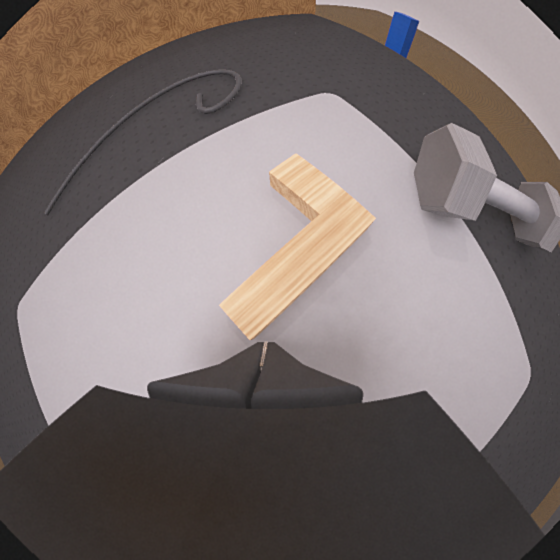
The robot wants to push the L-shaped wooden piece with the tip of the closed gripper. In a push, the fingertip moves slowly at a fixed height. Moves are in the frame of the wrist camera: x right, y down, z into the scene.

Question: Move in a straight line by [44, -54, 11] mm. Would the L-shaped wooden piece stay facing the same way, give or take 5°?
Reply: Yes

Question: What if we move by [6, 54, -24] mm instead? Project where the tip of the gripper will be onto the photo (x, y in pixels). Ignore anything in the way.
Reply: [277, 457]
